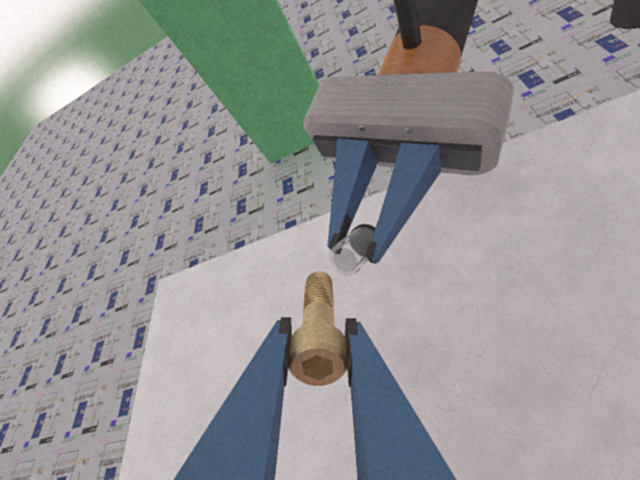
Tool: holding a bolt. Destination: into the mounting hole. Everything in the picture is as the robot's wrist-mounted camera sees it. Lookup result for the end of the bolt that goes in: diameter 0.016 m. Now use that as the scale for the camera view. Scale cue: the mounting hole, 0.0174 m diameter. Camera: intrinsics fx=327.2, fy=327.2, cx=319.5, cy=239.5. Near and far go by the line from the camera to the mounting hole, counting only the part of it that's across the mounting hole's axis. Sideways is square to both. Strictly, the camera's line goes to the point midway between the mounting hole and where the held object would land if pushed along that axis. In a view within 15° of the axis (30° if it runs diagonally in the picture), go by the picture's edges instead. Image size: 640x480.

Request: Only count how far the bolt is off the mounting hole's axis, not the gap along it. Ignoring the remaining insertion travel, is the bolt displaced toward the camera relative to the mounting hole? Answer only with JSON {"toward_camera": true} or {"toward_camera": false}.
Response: {"toward_camera": false}
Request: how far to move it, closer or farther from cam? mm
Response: closer, 1.8 mm
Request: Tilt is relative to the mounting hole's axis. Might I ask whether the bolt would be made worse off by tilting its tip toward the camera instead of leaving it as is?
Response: No
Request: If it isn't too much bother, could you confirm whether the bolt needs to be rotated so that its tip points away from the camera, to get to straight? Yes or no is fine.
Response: No
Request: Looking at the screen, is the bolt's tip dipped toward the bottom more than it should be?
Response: No
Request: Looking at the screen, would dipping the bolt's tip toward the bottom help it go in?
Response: Yes
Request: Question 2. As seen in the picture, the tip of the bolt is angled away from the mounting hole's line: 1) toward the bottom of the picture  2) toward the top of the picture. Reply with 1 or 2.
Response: 2
